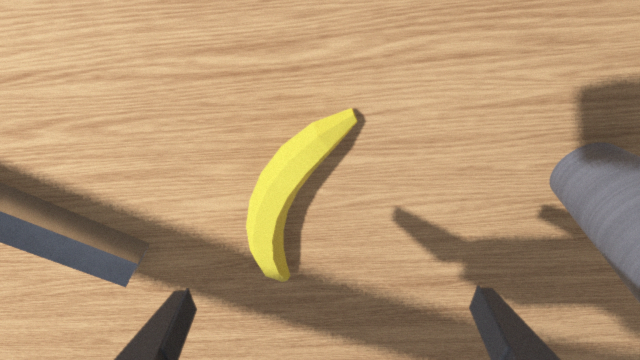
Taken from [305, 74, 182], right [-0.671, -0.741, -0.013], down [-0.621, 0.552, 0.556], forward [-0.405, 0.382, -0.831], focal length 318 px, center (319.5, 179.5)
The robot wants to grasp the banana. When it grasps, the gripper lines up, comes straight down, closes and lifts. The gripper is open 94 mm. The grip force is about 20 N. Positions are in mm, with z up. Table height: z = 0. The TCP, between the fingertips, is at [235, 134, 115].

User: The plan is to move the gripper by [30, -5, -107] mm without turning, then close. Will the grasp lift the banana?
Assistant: No.

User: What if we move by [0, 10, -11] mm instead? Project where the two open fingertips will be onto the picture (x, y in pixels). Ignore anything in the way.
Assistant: [187, 285] and [435, 283]

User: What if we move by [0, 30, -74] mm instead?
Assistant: [206, 208] and [372, 205]

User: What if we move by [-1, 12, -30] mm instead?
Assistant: [201, 252] and [419, 249]

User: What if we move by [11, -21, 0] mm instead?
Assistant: [202, 252] and [520, 248]

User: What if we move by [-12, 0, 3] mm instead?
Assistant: [218, 322] and [492, 321]

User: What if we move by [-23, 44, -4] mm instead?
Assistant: [180, 356] and [398, 356]

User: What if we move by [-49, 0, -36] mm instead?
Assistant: [300, 281] and [491, 279]
